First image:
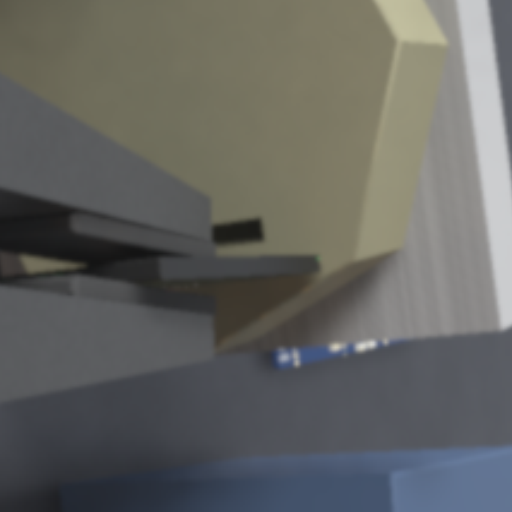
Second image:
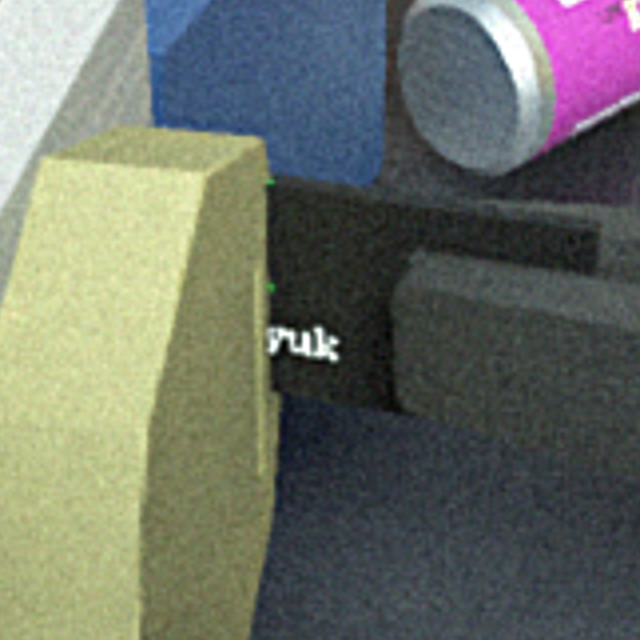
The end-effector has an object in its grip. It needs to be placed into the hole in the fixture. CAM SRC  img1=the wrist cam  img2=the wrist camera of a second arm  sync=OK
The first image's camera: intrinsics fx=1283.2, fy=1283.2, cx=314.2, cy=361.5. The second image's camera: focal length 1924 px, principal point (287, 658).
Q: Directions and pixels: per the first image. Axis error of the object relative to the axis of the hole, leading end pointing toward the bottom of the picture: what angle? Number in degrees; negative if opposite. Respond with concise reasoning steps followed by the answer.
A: Leading end at (232, 273)
20 mm back along its center line: (132, 277)
If it were straight, that would be at (134, 297)
The difference has a component of 19.9 px toward the top of the picture
At about 9.51 px/mm, that's 19.9 / 9.51 = 2.1 mm
Its back end leans asin(2.1 / 20) = 6° that way, so its leading end points toward the bottom of the picture
Answer: 6
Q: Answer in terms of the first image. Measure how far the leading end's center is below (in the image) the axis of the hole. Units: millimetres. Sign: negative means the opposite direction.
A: 5.1
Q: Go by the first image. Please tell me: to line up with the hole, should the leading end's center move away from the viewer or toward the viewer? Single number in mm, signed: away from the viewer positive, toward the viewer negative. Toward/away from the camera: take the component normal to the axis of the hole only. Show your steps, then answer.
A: The first image: leading end at (232, 273), hole at (176, 241)
The second image: leading end at (270, 286), hole at (259, 373)
Let g be the gap along the axis, d the offset away from the first image's camera, and s the offset downward in the first image
s ≈ 5.1 mm
In the first image it looks -5.8 mm out along the axis: 0.56 g + 0.83 d - 0.02 s = -5.8
In the second image it looks 0.2 mm out along the axis: 0.98 g + 0.12 d + 0.13 s = 0.2
Solving: g = 0.4 mm, d = -7.1 mm
Answer: 7.1
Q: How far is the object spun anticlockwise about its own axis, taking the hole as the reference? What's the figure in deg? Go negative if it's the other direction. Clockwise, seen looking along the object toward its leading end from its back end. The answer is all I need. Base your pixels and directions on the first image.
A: -1
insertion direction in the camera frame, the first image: [0.46, -0.19, 0.87]
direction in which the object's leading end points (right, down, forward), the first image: [0.47, -0.08, 0.88]
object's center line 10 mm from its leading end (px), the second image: (367, 301)
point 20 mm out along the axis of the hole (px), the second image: (457, 395)
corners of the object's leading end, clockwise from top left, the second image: (271, 172), (275, 380), (269, 391), (264, 183)
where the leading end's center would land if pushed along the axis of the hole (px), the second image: (267, 285)
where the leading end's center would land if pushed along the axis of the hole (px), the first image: (233, 272)
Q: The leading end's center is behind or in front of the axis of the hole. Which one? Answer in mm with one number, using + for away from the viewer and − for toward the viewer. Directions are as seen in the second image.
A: -0.5
